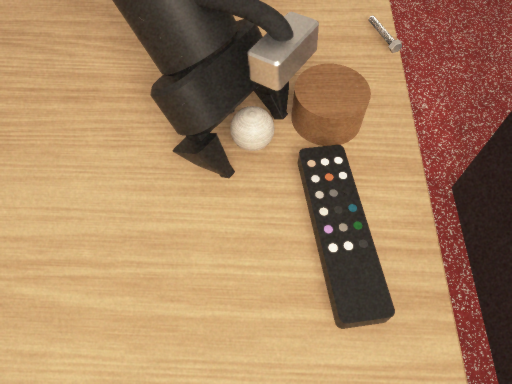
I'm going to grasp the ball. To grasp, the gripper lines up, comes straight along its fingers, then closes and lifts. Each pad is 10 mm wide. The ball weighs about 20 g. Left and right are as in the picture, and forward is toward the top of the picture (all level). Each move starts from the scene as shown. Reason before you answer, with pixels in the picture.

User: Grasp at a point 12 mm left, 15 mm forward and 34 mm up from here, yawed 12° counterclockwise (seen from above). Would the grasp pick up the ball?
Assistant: Open fingertips: (222, 137) and (259, 79)
Their height above the table: 40 mm
Way in: clear.
Between the pads: nothing. They close 3 mm short of it.
Answer: No.

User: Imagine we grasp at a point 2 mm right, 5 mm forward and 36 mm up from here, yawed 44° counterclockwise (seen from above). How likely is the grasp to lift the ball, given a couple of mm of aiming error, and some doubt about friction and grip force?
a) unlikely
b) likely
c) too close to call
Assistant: Open fingertips: (253, 82) and (264, 147)
Their height above the table: 42 mm
Way in: clear.
The fingers overlap it by 1 mm from their tips.
They meet a corner or a slope.
That's too steep for friction to hold.
Answer: a

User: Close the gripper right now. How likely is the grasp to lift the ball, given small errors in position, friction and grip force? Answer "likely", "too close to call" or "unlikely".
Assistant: Open fingertips: (231, 171) and (278, 119)
Their height above the table: 6 mm
Way in: clear.
The fingers overlap it by 36 mm from their tips.
Width at the pads: 40 mm
Once gripped, the pads press on it head-on.
Weight: about 20 g
Center of mass: (252, 128)
The pads can hold that.
Answer: likely

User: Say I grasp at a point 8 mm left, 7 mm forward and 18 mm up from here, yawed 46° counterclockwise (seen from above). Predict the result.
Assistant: Open fingertips: (241, 95) and (254, 158)
Their height above the table: 23 mm
Way in: clear.
The fingers overlap it by 15 mm from their tips.
Width at the pads: 38 mm
Once gripped, the pads press on it about 15° from head-on.
Weight: about 20 g
Center of mass: (252, 128)
The pads can hold that.
Answer: It's held firmly, and lifts cleanly.

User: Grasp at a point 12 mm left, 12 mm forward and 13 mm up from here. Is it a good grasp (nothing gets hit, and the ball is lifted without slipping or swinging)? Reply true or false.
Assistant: Open fingertips: (217, 151) and (266, 101)
Their height above the table: 18 mm
Way in: clear.
The fingers overlap it by 16 mm from their tips.
Width at the pads: 38 mm
Once gripped, the pads press on it about 20° from head-on.
Weight: about 20 g
Center of mass: (252, 128)
The pads can hold that.
Answer: true
